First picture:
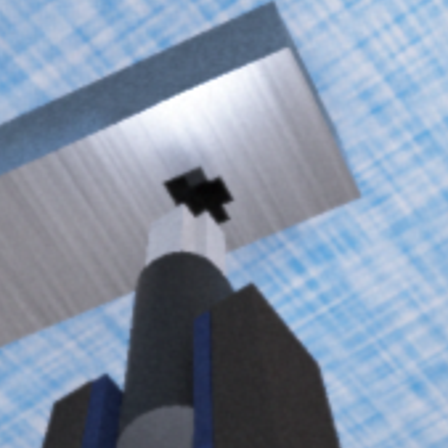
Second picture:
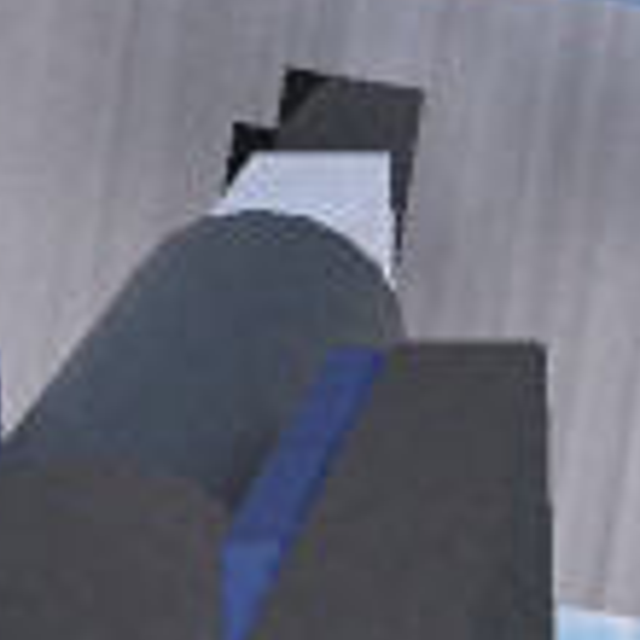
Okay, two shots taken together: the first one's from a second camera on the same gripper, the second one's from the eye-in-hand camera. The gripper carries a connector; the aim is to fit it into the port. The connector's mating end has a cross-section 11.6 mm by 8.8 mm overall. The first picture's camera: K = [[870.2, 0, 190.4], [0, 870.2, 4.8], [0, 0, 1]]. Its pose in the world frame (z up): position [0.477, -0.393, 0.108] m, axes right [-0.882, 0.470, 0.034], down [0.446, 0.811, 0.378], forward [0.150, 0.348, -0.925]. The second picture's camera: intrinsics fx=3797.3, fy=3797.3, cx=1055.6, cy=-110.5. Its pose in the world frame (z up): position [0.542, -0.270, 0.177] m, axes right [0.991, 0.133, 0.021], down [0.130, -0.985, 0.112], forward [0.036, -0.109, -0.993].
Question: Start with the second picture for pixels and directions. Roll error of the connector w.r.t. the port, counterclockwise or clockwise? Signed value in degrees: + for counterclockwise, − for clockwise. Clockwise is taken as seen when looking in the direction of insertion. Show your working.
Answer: Across its tip, its midline runs from (238, 265) to (416, 265)
Matched to the port, that would run from (239, 250) to (415, 280)
So it's rolled about 10° counterclockwise
Answer: 10

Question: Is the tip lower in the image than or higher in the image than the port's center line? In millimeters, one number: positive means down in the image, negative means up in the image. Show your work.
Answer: Tip at (327, 265), port at (337, 193)
Gap along the axis ≈ 11.0 mm
Pushed straight in, it lands at (363, 221)
Its miss has a component of 27.9 px down in the image
Scale that way ≈ 18.84 px/mm
Offset = 27.9 / 18.84 = 1.5 mm
Answer: 1.5

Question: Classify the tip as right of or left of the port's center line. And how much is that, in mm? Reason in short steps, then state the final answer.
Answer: Tip at (327, 265), port at (337, 193)
Gap along the axis ≈ 11.0 mm
Pushed straight in, it lands at (363, 221)
Its miss has a component of 25.3 px right
Scale that way ≈ 19.2 px/mm
Offset = 25.3 / 19.2 = 1.3 mm
Answer: 1.3 mm right

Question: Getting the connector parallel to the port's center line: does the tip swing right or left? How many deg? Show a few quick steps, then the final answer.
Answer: Tip at (327, 265)
30 mm back along its center line: (192, 490)
If it were straight, that would be at (205, 417)
The difference has a component of 15.1 px left
At about 24.13 px/mm, that's 15.1 / 24.13 = 0.6 mm
Its rear end leans asin(0.6 / 30) = 1° that way, so its tip points right
Answer: 1° left

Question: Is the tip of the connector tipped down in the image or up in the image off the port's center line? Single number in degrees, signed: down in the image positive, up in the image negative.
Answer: -6

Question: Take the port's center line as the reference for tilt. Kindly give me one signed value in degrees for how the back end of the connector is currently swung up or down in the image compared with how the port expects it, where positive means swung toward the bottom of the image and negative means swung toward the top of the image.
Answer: +6°
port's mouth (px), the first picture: (196, 201)
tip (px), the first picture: (187, 238)
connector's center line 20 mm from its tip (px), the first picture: (185, 316)
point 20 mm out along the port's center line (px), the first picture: (202, 277)
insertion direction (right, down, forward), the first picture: [-0.03, -0.38, 0.93]
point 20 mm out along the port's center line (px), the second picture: (266, 274)
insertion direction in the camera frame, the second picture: [-0.02, -0.11, 0.99]
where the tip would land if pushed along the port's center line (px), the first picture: (185, 199)
